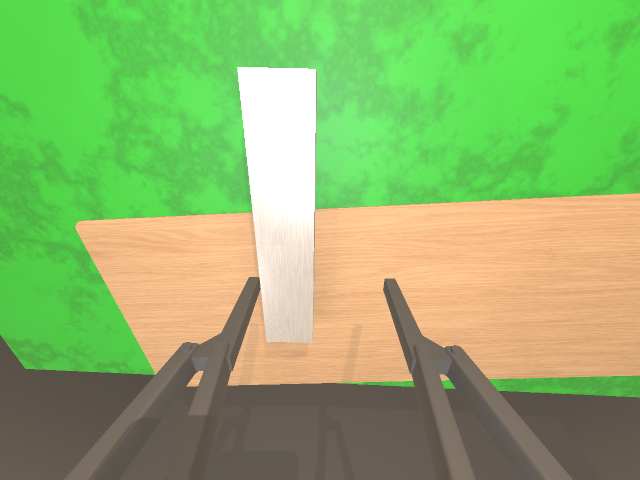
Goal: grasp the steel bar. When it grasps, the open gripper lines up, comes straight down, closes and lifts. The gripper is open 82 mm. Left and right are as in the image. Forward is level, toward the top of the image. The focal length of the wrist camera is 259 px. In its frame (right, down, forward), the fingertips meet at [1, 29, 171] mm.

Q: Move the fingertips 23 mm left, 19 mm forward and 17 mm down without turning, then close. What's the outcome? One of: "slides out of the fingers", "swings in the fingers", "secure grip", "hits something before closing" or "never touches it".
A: never touches it

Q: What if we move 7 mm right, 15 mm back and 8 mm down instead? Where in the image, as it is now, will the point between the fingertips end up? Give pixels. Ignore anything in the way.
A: [332, 293]

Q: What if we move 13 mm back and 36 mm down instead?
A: [322, 268]

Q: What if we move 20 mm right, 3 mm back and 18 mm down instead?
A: [349, 272]

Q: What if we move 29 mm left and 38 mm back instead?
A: [281, 325]

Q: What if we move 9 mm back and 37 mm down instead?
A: [322, 263]

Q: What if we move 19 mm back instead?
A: [321, 305]

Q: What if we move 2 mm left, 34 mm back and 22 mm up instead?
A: [318, 345]
